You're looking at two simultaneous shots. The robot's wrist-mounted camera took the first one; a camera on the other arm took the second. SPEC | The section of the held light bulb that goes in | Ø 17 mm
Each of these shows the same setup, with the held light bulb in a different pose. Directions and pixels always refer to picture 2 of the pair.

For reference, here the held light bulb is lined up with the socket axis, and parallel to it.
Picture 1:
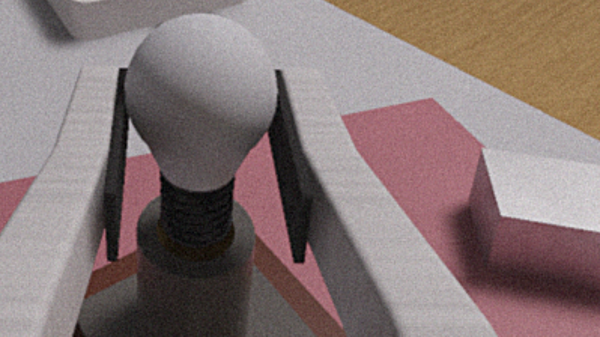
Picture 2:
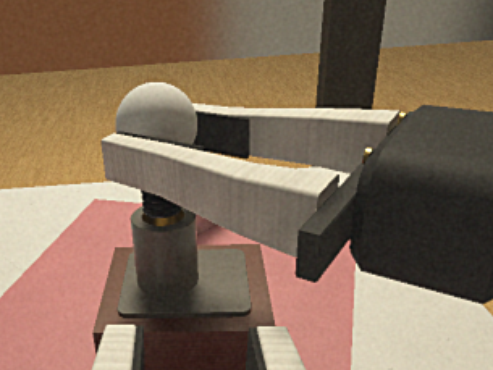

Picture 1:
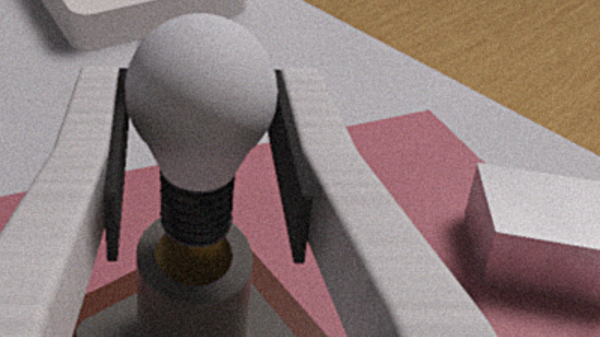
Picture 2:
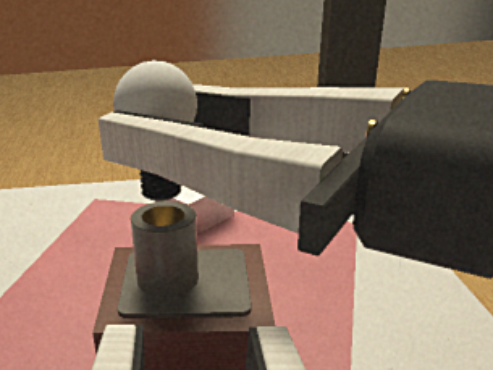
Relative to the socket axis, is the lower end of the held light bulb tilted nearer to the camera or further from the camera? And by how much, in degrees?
0.0°
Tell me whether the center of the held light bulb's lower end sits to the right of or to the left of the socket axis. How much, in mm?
0 mm
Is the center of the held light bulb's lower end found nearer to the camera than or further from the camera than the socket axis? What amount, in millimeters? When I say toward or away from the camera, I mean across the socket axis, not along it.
0 mm
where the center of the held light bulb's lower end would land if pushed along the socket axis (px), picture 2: (163, 215)

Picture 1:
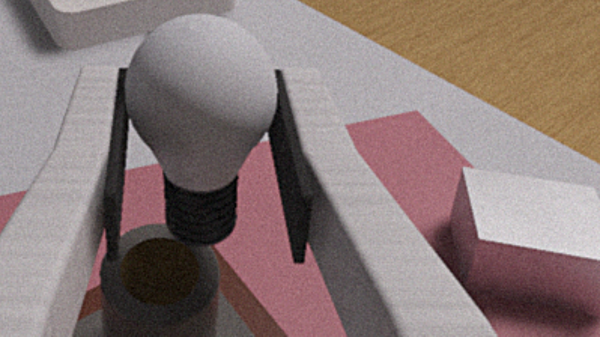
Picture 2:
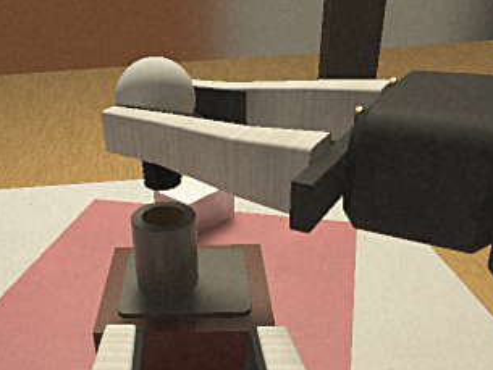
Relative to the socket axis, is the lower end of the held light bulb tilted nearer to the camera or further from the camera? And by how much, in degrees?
further, 1.3°
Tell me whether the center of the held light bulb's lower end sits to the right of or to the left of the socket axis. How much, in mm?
right, 1 mm
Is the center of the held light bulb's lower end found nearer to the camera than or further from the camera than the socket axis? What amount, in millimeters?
further, 11 mm
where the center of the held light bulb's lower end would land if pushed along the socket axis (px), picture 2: (164, 203)

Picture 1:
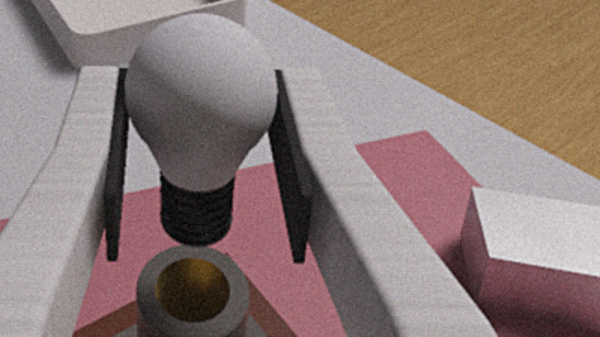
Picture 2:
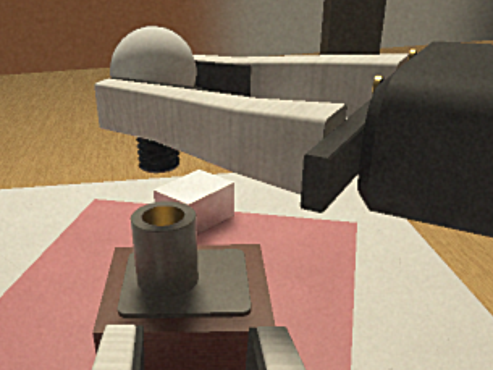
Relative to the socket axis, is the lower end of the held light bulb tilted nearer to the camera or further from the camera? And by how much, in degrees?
further, 0.1°
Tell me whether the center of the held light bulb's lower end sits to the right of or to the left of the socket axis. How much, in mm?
0 mm
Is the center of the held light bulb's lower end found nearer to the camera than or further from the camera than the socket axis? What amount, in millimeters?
0 mm
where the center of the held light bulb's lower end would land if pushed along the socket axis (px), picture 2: (163, 215)
